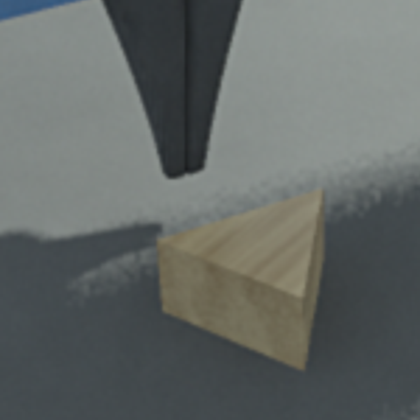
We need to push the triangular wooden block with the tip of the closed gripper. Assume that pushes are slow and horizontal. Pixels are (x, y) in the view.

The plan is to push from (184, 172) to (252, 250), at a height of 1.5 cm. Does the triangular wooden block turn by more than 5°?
No.
